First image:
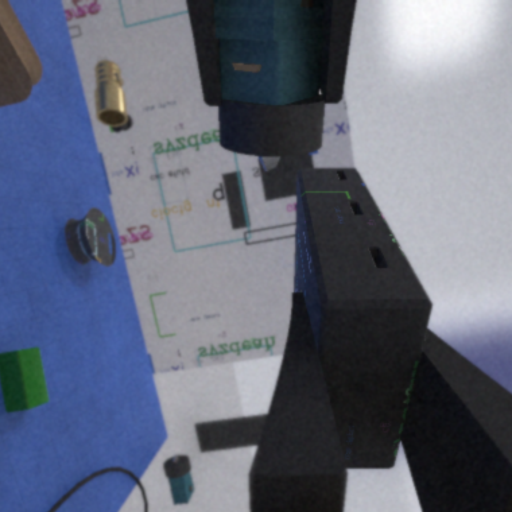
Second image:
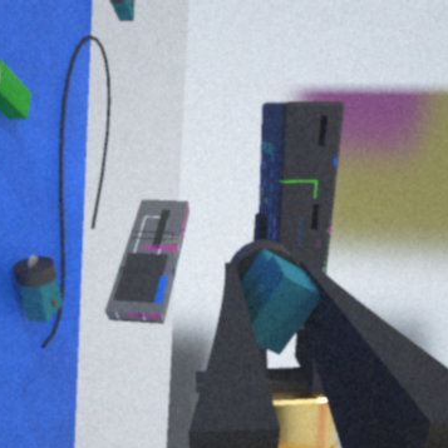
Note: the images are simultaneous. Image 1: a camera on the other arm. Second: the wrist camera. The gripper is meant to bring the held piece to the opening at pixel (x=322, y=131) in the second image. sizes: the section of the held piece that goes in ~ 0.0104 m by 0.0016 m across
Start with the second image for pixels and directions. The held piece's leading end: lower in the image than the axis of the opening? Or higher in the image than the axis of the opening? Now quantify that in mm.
lower, 48.6 mm
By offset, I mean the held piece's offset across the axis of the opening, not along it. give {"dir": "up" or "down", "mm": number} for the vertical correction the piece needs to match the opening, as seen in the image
{"dir": "up", "mm": 48.6}
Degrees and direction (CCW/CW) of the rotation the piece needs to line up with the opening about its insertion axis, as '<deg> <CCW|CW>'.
31 CCW
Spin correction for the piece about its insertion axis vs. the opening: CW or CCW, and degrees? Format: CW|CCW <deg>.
CCW 31
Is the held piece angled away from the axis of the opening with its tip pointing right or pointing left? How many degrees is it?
left, 1°
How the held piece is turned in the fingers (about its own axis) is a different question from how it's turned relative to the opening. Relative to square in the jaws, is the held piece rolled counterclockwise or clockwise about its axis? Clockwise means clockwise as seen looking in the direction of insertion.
clockwise
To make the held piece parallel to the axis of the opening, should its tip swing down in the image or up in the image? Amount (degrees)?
0°
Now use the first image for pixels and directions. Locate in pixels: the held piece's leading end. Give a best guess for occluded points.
(270, 168)
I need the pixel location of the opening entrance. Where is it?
(341, 175)
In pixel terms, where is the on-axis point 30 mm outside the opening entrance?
(349, 82)
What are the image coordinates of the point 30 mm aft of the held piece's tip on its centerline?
(272, 28)
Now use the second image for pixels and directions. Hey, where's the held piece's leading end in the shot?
(257, 266)
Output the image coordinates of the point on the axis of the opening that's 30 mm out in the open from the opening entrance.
(348, 137)
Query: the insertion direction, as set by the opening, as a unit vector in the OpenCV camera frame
[-0.06, -0.43, 0.90]
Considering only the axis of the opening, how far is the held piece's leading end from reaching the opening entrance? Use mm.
16.0 mm
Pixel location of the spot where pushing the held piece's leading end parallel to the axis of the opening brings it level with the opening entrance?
(252, 253)
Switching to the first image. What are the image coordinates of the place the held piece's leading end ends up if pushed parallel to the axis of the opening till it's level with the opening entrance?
(270, 227)
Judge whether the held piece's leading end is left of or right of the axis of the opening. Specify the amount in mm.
left, 21.3 mm
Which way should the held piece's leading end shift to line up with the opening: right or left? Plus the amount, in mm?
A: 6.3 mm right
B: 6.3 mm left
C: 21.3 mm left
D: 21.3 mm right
D
